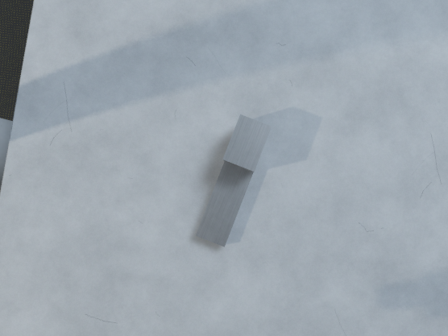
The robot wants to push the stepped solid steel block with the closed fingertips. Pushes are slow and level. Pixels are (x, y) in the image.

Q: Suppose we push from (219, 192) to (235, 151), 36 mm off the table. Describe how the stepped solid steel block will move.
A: It slides, and turns clockwise by about 5° (seen from above).
